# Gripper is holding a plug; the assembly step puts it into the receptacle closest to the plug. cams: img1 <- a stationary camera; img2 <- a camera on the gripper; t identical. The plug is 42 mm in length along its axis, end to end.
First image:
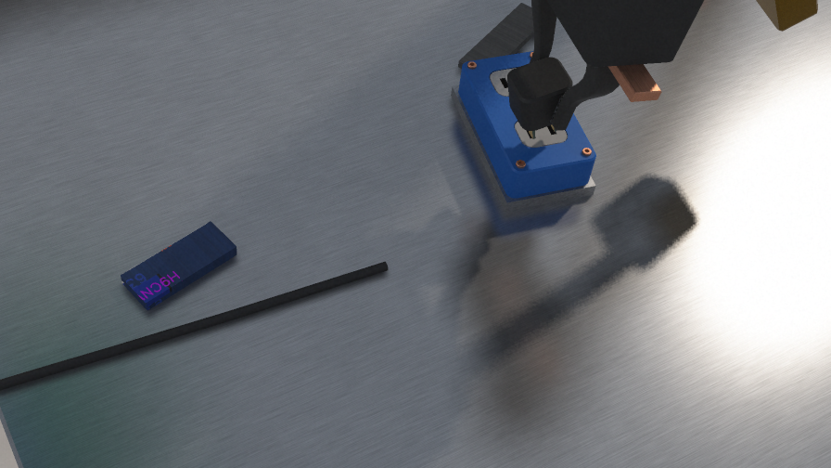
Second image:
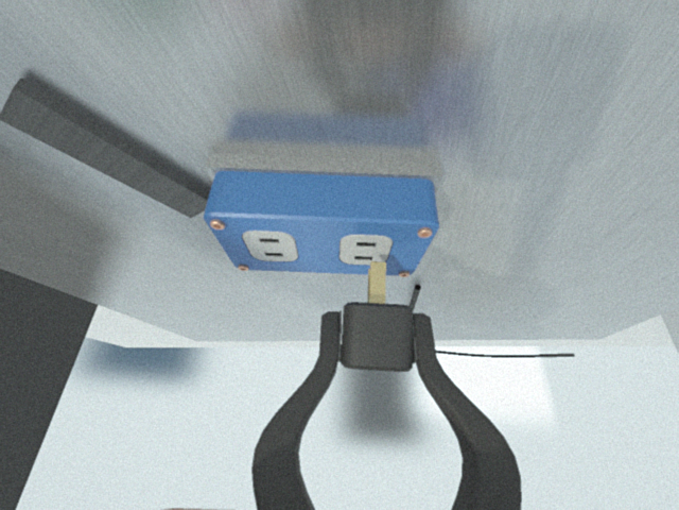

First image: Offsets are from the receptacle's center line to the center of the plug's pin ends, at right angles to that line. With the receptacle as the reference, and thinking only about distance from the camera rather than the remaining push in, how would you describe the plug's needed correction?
Further from the camera
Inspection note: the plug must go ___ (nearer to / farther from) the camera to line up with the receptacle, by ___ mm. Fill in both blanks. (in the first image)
Farther from, 5.7 mm
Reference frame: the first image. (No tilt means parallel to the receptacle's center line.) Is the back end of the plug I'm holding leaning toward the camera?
Yes.
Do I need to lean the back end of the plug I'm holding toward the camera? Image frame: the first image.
No.
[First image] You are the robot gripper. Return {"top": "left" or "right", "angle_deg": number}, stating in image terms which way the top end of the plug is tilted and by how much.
{"top": "left", "angle_deg": 11.0}
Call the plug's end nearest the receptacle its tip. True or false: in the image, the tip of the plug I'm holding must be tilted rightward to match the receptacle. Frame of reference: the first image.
False
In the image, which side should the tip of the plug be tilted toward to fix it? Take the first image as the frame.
Left
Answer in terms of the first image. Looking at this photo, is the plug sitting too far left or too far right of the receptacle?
It's sitting too far right.
